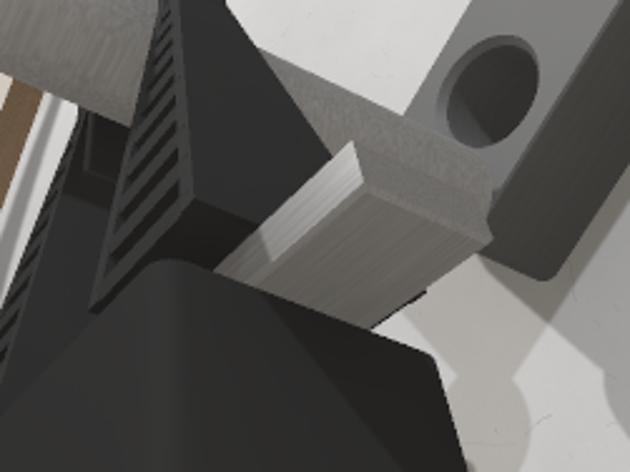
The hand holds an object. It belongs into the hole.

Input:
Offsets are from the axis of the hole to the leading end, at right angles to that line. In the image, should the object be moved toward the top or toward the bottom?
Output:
Top
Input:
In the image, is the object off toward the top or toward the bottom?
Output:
Bottom
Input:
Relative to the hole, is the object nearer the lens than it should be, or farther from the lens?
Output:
Nearer
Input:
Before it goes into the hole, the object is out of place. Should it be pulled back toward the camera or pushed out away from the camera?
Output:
Pushed out
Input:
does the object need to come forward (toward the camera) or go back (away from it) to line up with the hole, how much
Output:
back, 17.5 mm
